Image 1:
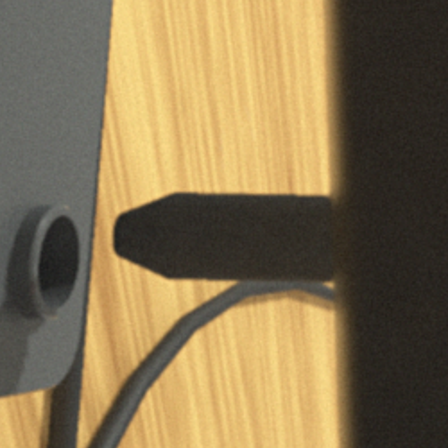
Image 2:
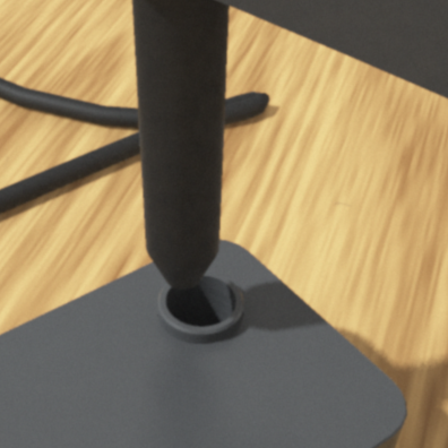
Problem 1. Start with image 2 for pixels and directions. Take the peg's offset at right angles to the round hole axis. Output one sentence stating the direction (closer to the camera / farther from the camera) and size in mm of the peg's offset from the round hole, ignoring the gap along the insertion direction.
The peg is 2.0 mm closer to the camera.

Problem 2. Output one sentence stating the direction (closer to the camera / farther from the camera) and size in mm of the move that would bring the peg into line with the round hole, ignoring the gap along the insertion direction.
Move it 2.0 mm farther from the camera.

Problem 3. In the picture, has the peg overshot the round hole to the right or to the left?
It has overshot to the left.

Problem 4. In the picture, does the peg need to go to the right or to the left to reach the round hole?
It needs to go to the right.

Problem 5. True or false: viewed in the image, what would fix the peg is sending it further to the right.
True
